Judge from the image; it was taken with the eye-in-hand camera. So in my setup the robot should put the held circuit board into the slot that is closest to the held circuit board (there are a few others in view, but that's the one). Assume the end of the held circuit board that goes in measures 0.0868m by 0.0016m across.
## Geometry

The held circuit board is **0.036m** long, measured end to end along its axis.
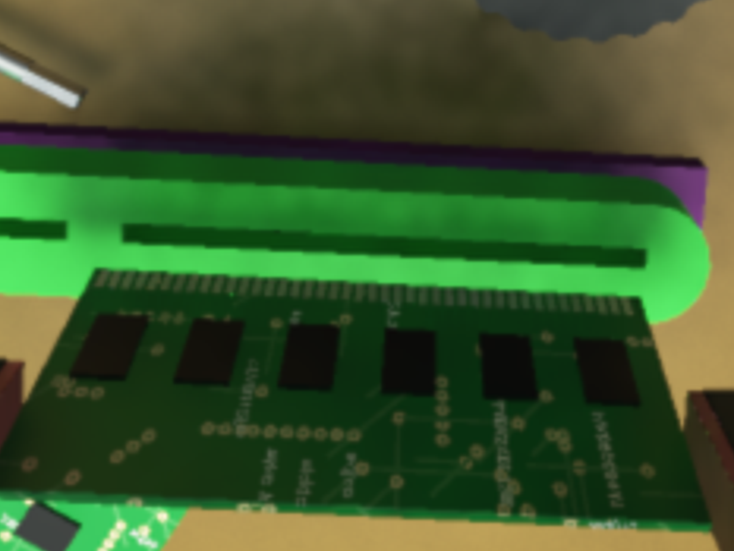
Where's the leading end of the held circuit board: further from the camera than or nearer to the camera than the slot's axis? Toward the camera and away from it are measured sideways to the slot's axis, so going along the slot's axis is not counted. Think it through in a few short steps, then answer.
Leading end at [369, 285], slot at [386, 246]
Gap along the axis ≈ 8.2 mm
Pushed straight in, it lands at [371, 256]
Its miss has a component of 11.1 px further from the camera
Scale that way ≈ 5.66 px/mm
Offset = 11.1 / 5.66 = 2.0 mm
Final answer: Further

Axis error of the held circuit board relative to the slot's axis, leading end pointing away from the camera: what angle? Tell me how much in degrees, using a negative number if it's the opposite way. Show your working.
If it were straight, the held circuit board would be seen about 32° from end-on
It's seen about 43° from end-on
Its back end leans 43 - 32 = 11° further from the camera, so its leading end points nearer to the camera
Final answer: -11

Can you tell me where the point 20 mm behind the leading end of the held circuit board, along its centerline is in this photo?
[359, 396]

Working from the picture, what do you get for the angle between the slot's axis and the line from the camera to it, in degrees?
30 deg

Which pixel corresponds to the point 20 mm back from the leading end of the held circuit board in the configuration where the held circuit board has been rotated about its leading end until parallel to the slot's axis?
[361, 372]

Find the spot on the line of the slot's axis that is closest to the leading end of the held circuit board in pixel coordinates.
[384, 274]
